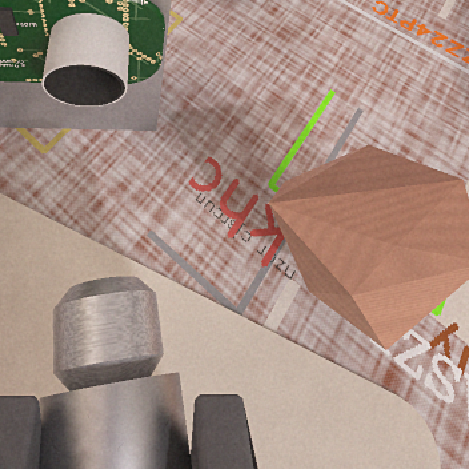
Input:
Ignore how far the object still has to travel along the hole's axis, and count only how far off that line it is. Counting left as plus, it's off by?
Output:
-7.6 mm
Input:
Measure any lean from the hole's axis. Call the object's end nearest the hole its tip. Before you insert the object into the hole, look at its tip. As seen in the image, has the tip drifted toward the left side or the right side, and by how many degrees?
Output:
The left side, 8 degrees
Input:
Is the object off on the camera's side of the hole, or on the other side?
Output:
the camera's side
